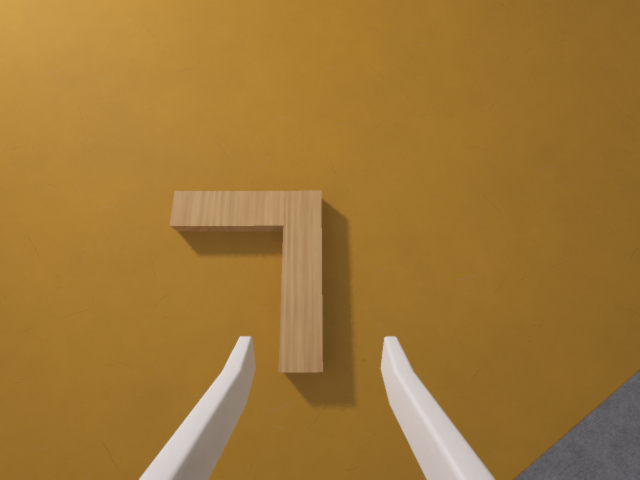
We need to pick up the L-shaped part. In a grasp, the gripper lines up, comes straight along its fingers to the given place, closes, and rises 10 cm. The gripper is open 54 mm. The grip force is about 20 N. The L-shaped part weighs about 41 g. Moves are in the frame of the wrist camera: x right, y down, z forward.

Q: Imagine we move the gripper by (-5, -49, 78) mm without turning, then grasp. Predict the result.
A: It's held firmly, and lifts cleanly.

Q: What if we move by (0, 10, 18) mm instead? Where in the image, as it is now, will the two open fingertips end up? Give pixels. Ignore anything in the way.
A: (262, 359) and (374, 360)

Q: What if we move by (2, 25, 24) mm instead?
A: (269, 384) and (376, 384)

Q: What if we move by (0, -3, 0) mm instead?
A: (254, 345) and (382, 346)

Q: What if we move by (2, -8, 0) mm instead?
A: (258, 333) and (386, 334)

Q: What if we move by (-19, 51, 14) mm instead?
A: (220, 449) and (335, 450)

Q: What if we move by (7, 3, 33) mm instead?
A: (281, 334) and (382, 334)

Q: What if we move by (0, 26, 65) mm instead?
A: (277, 354) and (360, 355)
